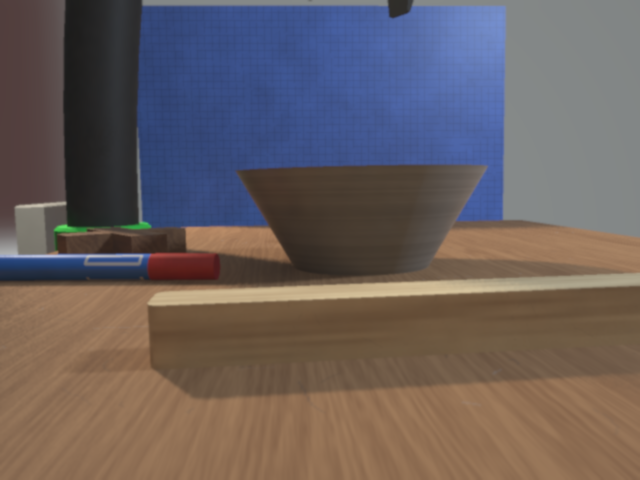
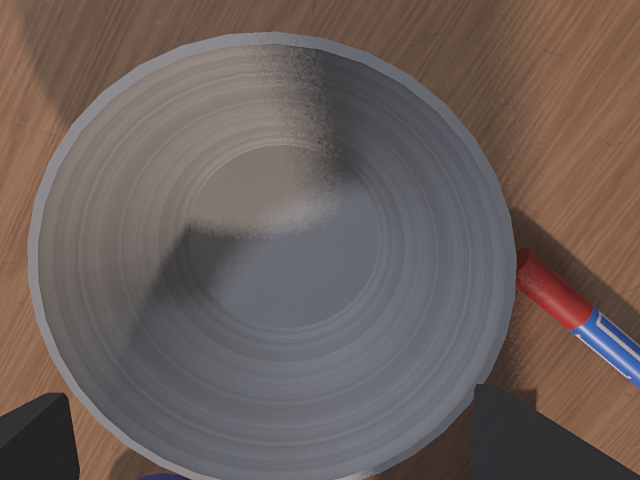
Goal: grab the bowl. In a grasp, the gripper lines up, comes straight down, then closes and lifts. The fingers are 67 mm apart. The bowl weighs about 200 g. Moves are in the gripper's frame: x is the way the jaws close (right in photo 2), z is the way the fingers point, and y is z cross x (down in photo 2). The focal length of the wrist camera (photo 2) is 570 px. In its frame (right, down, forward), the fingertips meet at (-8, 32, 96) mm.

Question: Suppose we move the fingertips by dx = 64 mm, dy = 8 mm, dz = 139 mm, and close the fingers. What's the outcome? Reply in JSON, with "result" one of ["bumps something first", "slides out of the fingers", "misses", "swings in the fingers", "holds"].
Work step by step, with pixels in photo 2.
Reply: Open fingertips: (378, 241) and (544, 237)
Their height above the table: 29 mm
Way in: clear.
The fingers overlap it by 37 mm from their tips.
Width at the pads: 27 mm
Once gripped, the pads press on it about 15° from head-on.
Weight: about 200 g
Center of mass: (279, 257), 72 mm horizontally from the middle of where it's gripped
That's more twist than the pads can resist.
Answer: {"result": "swings in the fingers"}

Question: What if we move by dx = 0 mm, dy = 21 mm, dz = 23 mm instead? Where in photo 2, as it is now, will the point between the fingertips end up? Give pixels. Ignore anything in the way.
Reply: (284, 451)

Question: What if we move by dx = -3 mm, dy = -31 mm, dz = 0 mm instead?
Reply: (241, 255)
